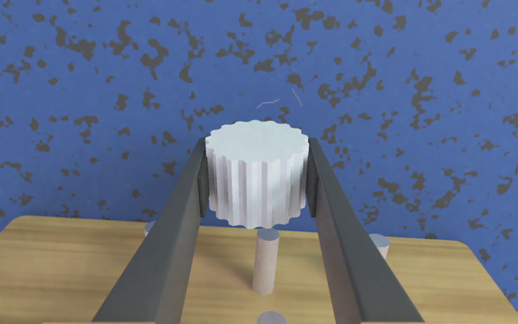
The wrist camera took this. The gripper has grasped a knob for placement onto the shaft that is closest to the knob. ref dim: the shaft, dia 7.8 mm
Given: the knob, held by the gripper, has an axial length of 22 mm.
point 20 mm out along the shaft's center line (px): (273, 183)
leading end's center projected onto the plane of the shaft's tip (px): (254, 235)
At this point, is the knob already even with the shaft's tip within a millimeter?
no
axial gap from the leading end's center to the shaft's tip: 14.1 mm
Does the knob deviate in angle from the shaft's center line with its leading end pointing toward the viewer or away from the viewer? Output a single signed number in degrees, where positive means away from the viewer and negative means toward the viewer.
2
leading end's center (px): (257, 200)
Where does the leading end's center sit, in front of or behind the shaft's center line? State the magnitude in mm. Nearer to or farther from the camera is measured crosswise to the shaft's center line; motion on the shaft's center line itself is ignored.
in front, 1.5 mm
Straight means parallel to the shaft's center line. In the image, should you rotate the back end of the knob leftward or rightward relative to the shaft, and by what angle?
Rightward, 4°
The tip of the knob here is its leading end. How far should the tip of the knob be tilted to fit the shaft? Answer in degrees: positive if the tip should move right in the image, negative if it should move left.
-4°
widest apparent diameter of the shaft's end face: 22 px
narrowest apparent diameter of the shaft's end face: 13 px
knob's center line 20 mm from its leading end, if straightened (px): (261, 144)
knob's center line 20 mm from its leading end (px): (257, 145)
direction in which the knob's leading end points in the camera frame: [0.00, 0.89, 0.46]
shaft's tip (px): (268, 233)
